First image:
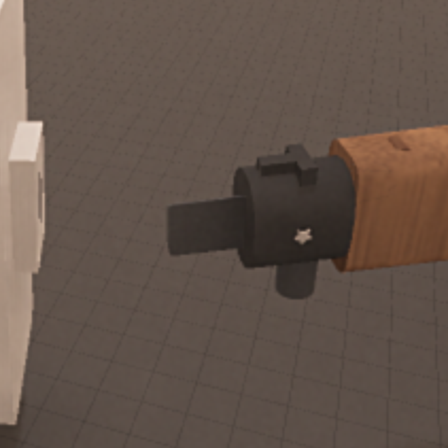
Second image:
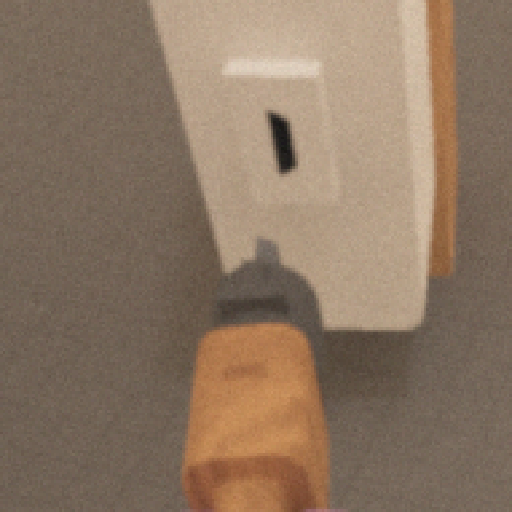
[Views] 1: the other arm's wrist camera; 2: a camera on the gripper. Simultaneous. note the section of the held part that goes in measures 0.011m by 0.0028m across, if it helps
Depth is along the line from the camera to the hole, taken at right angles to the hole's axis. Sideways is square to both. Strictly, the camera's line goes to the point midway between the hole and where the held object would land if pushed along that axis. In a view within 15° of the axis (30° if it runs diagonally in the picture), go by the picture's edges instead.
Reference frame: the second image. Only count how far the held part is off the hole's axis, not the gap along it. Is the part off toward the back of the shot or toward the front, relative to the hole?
Toward the back
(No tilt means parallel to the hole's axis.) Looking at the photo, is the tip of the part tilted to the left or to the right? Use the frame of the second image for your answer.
To the left.
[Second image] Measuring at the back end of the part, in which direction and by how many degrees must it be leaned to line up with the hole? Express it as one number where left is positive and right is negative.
+5°
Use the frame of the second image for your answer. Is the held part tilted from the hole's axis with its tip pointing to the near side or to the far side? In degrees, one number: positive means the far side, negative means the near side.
8
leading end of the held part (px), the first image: (168, 227)
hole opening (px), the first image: (40, 198)
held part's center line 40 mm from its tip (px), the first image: (399, 199)
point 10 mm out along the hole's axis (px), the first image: (98, 199)
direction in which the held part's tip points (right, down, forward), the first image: [-0.99, 0.12, 0.05]
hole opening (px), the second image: (283, 143)
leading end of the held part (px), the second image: (273, 266)
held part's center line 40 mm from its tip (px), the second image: (264, 454)
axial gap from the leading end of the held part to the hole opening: 22 mm
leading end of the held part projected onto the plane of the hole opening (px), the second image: (294, 176)
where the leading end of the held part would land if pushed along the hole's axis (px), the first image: (41, 223)
